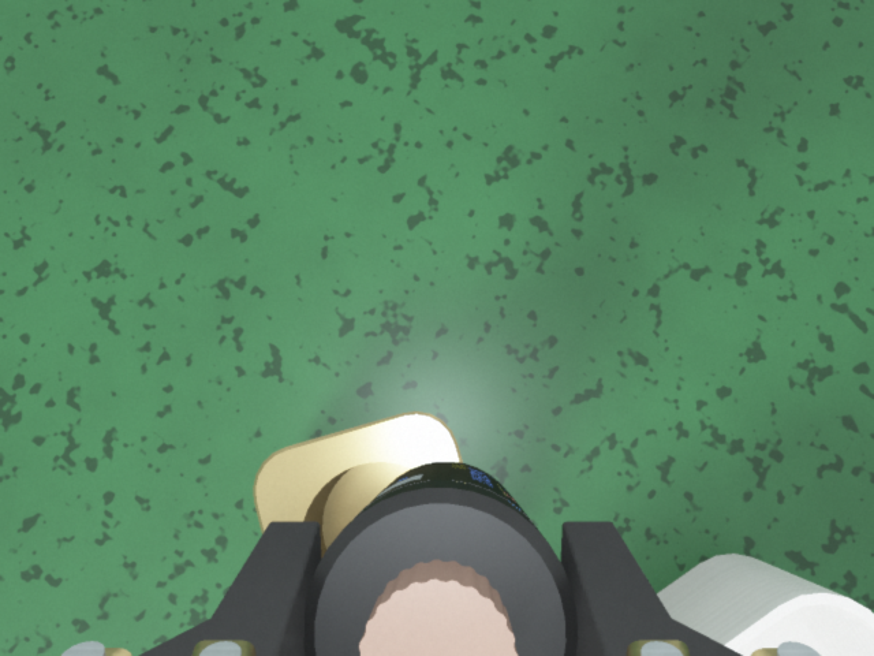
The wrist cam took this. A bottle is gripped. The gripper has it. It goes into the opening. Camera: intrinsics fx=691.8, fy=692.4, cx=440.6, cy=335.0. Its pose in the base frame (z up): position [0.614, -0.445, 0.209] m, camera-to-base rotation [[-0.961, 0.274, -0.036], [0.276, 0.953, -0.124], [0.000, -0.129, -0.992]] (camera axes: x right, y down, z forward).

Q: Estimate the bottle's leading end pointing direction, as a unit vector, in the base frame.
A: [-0.02, 0.00, -1.00]
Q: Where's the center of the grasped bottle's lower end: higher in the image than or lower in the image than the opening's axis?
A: higher
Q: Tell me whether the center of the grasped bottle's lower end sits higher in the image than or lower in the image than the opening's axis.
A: higher
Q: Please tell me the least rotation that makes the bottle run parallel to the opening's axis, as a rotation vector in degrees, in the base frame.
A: [0, -1, 0]
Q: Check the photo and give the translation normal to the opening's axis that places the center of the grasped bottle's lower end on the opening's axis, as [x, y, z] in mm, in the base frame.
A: [16.8, -2.6, 0.0]
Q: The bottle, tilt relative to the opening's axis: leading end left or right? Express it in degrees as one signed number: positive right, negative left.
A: 1.0
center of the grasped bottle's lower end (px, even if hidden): (445, 541)
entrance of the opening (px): (379, 542)
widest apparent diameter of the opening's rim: 164 px
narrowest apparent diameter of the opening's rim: 157 px
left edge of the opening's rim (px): (300, 542)
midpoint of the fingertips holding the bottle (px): (441, 577)
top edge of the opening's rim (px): (380, 462)
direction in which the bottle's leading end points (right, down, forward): [0.02, 0.12, 0.99]
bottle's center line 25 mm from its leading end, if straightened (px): (446, 562)
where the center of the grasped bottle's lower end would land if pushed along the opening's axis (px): (445, 534)
